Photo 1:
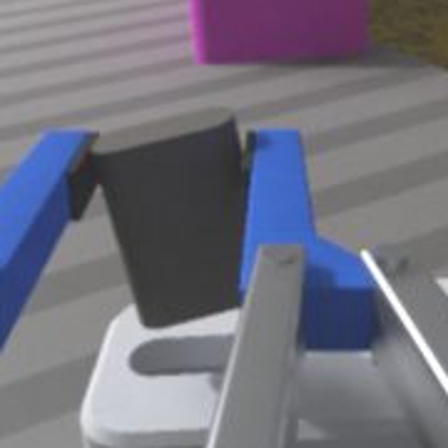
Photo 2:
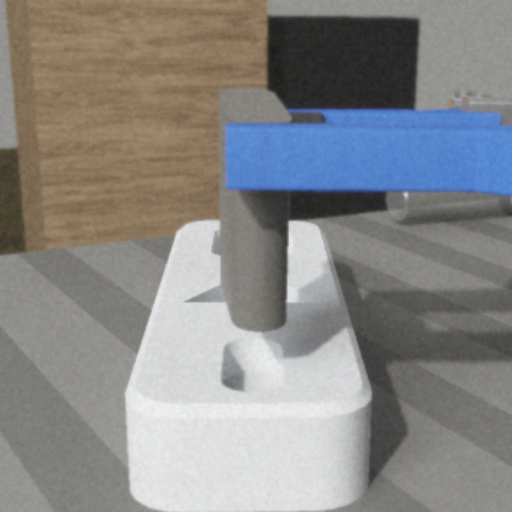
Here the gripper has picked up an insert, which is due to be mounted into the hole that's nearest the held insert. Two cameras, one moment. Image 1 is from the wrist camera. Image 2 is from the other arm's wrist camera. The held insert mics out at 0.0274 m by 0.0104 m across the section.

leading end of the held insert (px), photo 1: (207, 301)
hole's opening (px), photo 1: (199, 354)
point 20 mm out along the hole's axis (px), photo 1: (189, 267)
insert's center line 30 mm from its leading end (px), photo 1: (172, 167)
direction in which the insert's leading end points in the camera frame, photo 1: [0.19, 0.94, 0.28]
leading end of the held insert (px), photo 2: (252, 300)
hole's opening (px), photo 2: (252, 363)
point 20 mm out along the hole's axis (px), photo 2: (252, 265)
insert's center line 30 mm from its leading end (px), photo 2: (253, 149)
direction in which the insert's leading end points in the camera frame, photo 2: [-0.04, 0.89, 0.45]
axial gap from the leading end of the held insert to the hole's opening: 12.1 mm
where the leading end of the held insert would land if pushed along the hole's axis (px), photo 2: (252, 358)
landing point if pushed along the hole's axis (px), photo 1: (212, 353)
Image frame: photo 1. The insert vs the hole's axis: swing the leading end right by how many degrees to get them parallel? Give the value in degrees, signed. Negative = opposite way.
-8
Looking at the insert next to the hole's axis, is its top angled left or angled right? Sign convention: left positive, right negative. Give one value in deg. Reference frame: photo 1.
+8
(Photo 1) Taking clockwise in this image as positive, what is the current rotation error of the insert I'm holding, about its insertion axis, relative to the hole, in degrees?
-9°
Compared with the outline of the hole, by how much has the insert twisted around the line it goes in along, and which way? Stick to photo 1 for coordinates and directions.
Anticlockwise, 9°.
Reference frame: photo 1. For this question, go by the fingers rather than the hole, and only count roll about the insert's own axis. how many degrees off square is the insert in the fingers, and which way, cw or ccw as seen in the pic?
9° ccw
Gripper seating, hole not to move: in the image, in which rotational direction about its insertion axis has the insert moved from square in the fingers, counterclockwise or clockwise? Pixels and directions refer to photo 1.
Counterclockwise
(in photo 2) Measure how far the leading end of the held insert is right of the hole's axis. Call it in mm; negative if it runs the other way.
-0.1
